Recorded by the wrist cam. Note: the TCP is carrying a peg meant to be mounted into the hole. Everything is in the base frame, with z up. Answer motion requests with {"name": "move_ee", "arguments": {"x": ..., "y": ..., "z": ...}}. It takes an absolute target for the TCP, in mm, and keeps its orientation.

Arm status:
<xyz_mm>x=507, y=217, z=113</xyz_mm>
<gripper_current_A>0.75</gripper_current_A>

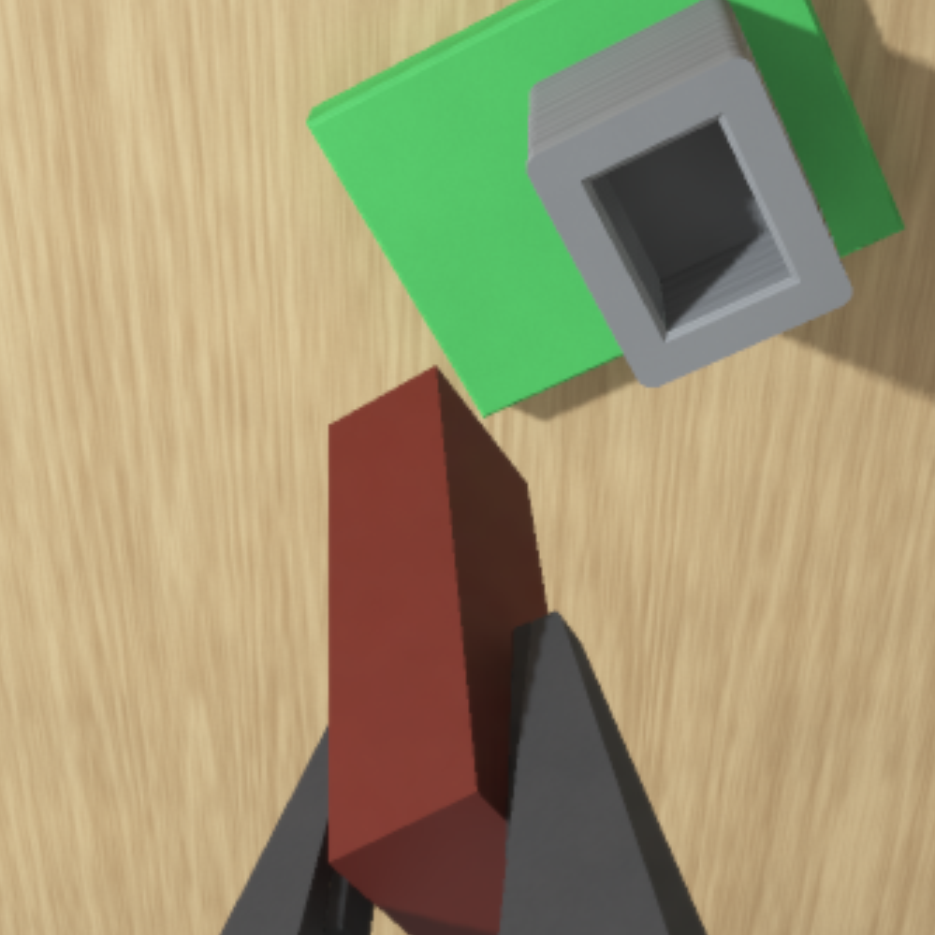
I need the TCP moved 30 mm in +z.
{"name": "move_ee", "arguments": {"x": 507, "y": 217, "z": 143}}
